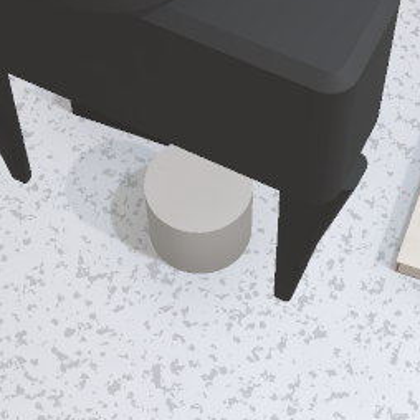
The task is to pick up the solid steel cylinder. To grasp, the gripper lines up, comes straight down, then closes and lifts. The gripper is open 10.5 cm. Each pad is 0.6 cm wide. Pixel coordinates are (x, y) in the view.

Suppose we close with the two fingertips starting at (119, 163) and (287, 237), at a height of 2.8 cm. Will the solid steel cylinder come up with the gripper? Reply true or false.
true
